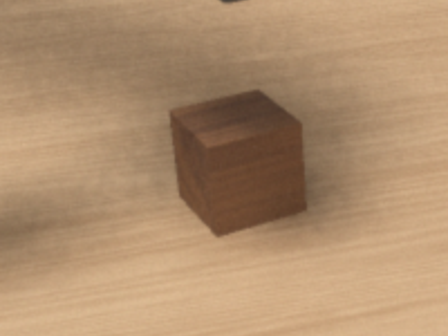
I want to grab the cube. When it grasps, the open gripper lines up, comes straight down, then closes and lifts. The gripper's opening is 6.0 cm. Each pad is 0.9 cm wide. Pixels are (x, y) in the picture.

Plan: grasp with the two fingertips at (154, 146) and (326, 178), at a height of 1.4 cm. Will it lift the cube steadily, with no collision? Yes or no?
Yes
